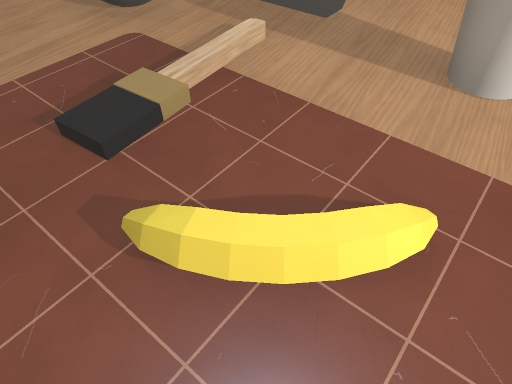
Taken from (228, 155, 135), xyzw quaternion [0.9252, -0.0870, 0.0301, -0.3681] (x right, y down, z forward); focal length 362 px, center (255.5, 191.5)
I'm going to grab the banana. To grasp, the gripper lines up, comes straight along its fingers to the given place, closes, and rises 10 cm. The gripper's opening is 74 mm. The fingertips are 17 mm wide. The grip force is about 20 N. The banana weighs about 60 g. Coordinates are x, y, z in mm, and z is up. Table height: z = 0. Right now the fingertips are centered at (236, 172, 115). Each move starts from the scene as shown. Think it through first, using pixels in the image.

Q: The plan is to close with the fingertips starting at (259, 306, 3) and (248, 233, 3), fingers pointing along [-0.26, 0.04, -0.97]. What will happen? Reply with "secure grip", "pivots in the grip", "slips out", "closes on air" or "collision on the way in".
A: Open fingertips: (264, 153) and (273, 269)
Their height above the table: 3 mm
Way in: a finger hits the banana at (310, 240).
Answer: collision on the way in

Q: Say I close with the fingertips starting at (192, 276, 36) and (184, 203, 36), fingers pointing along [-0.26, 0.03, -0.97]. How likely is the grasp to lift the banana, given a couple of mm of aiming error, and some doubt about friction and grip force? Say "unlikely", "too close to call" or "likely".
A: Open fingertips: (120, 159) and (70, 338)
Their height above the table: 36 mm
Way in: clear.
Between the pads: nothing. They close 19 mm short of it.
Answer: unlikely

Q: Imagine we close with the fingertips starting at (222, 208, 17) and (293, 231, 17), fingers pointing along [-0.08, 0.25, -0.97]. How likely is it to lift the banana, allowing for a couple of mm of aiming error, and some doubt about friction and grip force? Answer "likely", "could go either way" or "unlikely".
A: Open fingertips: (214, 323) and (383, 237)
Their height above the table: 17 mm
Way in: a finger hits the banana at (393, 231).
Answer: unlikely

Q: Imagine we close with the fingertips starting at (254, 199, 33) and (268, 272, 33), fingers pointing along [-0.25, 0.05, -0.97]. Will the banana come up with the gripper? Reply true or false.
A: Open fingertips: (318, 308) and (299, 148)
Their height above the table: 33 mm
Way in: clear.
Between the pads: nothing. They close 5 mm short of it.
Answer: false
